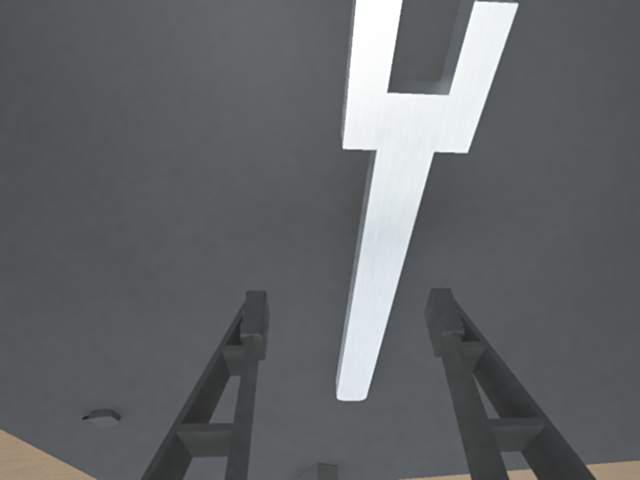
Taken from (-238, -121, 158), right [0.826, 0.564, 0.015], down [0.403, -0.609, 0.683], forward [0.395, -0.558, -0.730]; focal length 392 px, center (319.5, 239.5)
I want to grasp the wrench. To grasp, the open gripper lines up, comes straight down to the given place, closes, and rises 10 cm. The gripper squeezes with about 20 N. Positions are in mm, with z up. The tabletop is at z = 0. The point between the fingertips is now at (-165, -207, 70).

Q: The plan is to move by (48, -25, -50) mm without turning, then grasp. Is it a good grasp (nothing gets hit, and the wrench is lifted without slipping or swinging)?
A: No.
